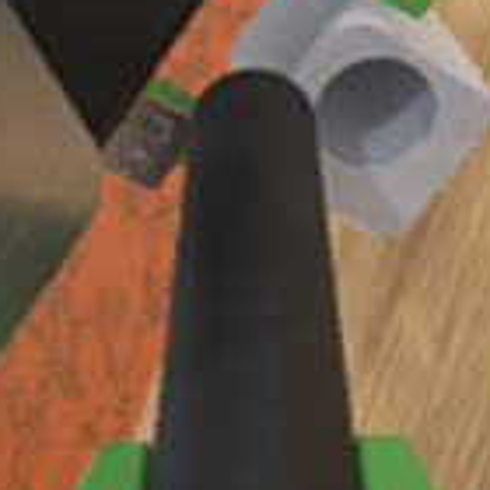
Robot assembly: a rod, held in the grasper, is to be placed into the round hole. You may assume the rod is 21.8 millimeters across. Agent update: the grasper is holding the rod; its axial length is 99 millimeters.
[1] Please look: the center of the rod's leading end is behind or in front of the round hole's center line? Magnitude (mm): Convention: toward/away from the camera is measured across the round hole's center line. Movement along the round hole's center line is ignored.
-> 8 mm in front
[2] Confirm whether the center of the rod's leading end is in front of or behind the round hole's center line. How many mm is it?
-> 8 mm in front
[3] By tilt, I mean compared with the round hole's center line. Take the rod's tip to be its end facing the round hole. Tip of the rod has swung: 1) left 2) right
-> 2
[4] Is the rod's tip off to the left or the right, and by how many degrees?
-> The right, 5.7°
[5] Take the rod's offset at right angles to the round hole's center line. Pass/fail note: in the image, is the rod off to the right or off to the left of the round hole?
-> Off to the left
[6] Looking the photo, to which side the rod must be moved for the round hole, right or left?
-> Right
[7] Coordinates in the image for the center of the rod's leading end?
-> [253, 125]
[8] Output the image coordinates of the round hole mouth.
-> [375, 114]
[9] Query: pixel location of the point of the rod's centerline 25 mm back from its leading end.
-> [253, 205]
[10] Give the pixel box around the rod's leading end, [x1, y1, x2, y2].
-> [190, 68, 315, 179]
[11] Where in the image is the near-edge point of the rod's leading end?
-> [233, 71]
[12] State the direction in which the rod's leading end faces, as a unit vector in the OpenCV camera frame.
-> [-0.01, -0.37, 0.93]
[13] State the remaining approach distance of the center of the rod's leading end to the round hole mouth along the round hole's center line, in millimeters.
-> 4 mm
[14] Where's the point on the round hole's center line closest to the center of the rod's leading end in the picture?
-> [380, 124]
